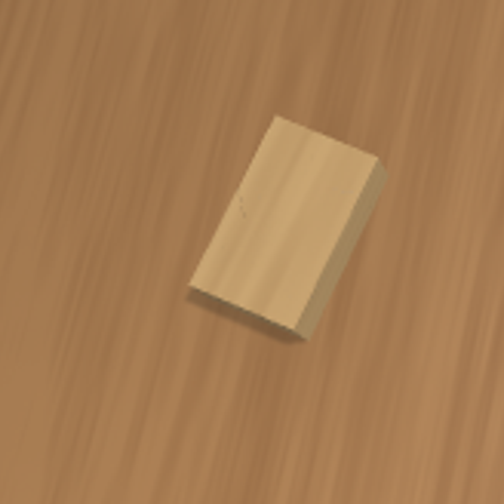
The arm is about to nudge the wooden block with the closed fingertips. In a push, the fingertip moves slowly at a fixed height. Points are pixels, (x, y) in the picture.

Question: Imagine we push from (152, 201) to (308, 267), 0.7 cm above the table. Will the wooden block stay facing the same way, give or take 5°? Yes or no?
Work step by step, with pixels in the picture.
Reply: In the picture, it goes mostly right.
The center of mass is at (292, 228).
The push's line passes below the center of mass.
Pushing right, below the center of mass, turns it counterclockwise.
Answer: No
